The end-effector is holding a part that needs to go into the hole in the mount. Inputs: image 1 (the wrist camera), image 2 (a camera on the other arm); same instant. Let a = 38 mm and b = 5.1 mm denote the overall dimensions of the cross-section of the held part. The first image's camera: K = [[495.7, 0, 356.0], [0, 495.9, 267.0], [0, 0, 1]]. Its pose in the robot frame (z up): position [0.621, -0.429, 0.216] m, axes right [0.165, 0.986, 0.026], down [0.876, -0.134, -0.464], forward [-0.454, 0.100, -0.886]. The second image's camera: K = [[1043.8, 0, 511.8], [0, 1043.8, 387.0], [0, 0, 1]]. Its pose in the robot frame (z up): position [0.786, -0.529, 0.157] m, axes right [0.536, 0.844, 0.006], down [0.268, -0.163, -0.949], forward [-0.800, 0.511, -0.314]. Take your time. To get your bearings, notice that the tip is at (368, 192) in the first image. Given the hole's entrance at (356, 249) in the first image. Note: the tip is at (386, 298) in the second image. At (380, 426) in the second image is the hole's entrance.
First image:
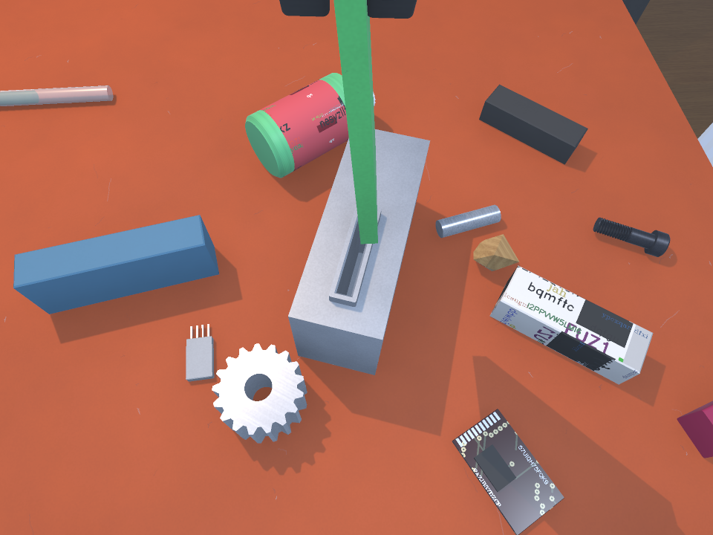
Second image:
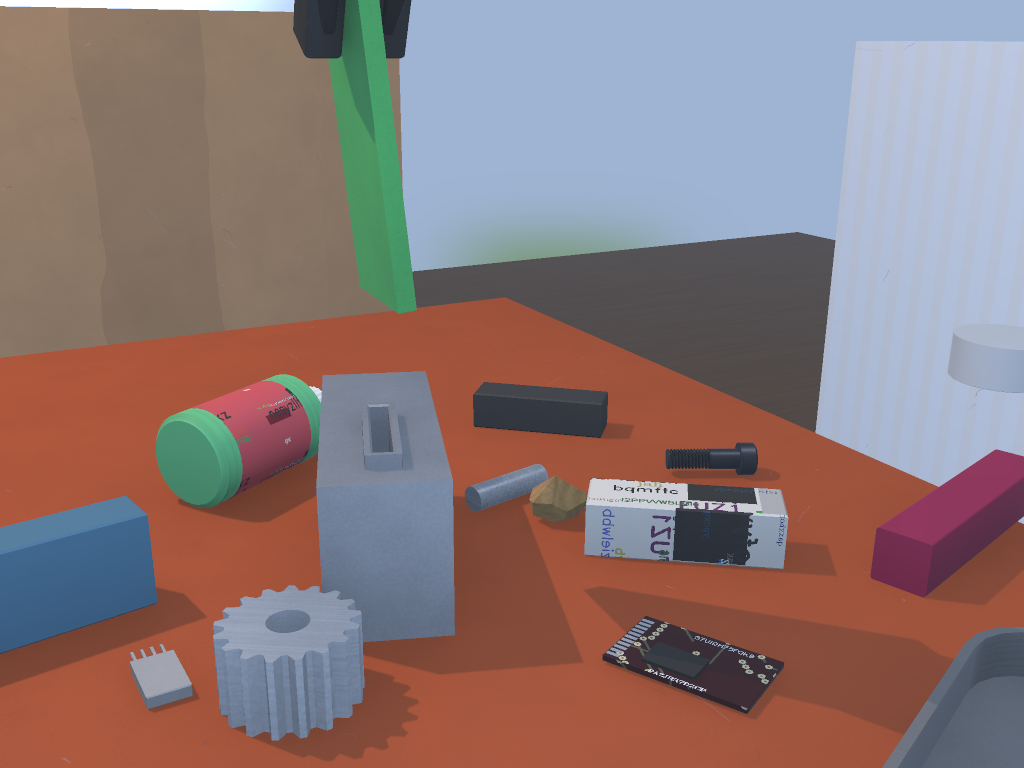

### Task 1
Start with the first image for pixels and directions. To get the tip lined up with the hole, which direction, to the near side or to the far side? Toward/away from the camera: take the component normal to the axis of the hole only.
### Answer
far side
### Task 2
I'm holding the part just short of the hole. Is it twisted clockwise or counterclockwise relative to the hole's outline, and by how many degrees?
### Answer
Counterclockwise, 14 degrees.
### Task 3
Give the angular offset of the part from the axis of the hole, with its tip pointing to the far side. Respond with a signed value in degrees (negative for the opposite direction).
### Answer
-1
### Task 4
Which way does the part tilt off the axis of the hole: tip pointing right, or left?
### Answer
right
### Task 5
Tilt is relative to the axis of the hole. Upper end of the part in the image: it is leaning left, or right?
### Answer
left
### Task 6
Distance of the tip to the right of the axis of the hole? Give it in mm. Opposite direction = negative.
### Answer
2.9
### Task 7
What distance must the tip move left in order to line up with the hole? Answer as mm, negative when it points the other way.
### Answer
2.9
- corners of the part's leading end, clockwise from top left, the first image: (360, 147), (375, 146), (378, 243), (360, 244)
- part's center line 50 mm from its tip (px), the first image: (358, 56)
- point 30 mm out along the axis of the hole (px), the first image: (358, 204)
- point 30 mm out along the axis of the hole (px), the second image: (377, 325)
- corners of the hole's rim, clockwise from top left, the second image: (369, 405), (387, 404), (393, 450), (372, 451)
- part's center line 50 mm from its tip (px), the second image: (362, 112)
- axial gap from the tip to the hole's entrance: 37.9 mm
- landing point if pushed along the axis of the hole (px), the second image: (391, 426)
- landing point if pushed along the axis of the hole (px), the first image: (363, 251)
